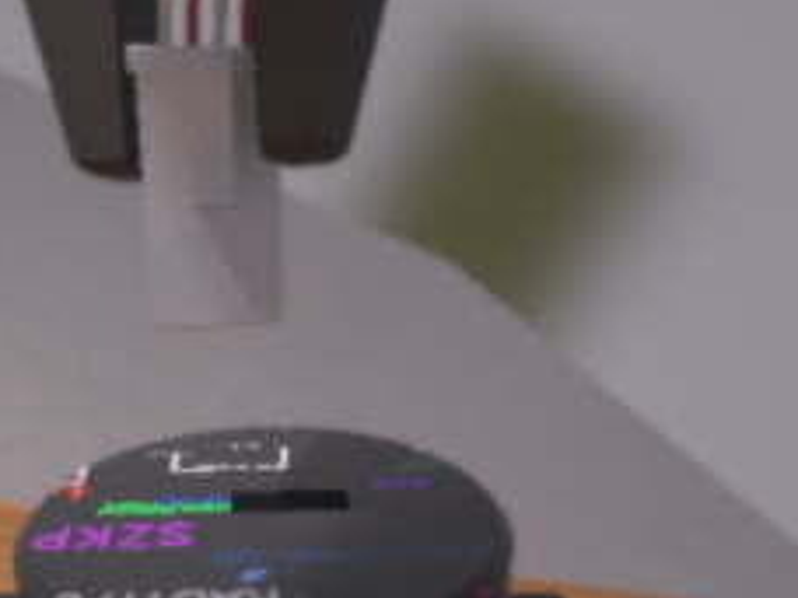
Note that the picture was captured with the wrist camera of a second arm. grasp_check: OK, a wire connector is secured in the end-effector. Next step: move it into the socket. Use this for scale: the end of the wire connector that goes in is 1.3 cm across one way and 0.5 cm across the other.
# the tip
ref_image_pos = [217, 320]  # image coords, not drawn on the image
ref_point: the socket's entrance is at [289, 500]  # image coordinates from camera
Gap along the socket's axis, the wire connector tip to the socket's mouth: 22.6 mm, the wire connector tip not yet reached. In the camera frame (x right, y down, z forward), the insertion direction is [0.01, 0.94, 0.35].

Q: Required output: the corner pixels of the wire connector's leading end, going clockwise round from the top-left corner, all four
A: [152, 316], [278, 310], [283, 324], [153, 330]
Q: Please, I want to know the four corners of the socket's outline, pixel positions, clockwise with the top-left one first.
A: [230, 491], [347, 488], [351, 509], [229, 513]
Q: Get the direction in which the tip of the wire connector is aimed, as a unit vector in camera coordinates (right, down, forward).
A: [0.01, 0.94, 0.35]
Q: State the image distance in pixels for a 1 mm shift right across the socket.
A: 8.8
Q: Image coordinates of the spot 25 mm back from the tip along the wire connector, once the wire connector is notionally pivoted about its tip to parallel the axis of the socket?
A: [206, 63]
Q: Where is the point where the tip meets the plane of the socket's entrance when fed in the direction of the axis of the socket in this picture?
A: [226, 519]
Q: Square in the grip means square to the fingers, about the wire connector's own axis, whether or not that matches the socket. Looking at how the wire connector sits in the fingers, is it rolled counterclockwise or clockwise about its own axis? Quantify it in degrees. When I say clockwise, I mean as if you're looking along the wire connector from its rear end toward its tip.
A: counterclockwise, 29°
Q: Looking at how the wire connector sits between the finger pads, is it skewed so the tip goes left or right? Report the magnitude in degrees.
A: left, 7°
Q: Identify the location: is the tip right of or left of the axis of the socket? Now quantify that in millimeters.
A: left, 7.1 mm
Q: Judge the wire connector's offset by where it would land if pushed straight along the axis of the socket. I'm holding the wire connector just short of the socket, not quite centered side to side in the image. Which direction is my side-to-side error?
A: Leftward.
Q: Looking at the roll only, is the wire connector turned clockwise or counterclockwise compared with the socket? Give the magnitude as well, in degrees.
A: counterclockwise, 6°
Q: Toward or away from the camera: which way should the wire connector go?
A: Away from the camera
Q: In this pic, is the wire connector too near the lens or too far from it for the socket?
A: Too near
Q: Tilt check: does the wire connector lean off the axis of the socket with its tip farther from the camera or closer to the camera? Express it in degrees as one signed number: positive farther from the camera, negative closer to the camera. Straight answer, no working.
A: 0
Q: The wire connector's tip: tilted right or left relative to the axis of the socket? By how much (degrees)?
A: 0°
